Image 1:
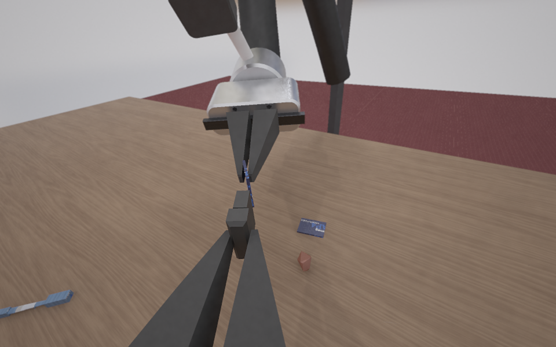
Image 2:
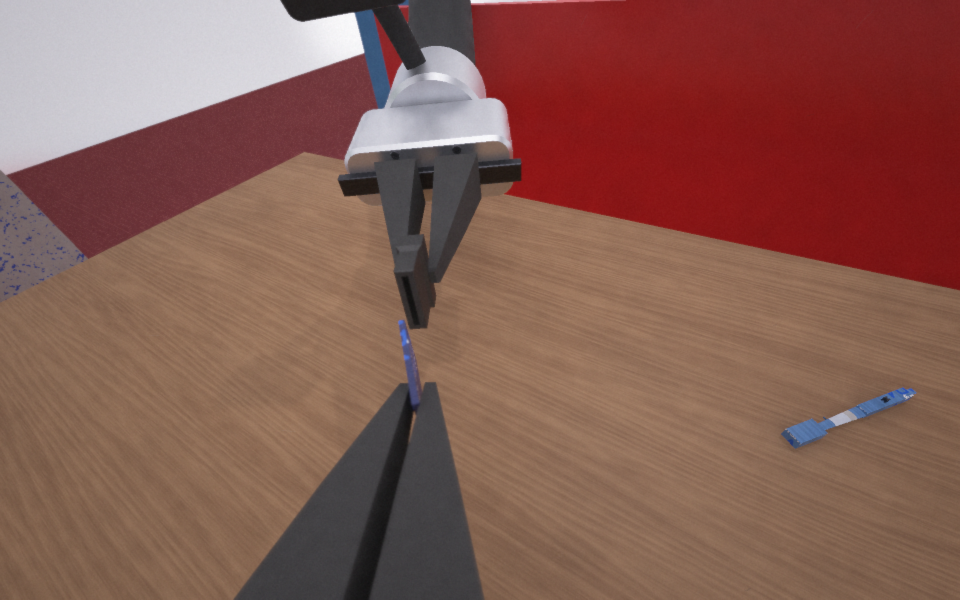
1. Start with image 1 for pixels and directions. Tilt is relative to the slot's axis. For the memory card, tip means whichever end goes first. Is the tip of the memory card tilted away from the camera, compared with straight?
No

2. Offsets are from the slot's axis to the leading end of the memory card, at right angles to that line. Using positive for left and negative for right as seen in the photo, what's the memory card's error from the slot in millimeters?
-0.8 mm

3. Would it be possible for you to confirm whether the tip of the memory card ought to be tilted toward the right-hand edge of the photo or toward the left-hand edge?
It ought to be tilted toward the left-hand edge.

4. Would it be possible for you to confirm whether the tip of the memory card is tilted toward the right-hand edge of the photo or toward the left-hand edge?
It is tilted toward the right-hand edge.

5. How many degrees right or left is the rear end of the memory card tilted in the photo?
11° left.

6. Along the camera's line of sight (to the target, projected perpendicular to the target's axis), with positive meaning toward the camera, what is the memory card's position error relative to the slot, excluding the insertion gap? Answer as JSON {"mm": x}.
{"mm": -4.1}

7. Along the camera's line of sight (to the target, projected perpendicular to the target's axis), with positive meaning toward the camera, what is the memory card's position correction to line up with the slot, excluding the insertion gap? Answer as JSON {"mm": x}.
{"mm": 4.1}
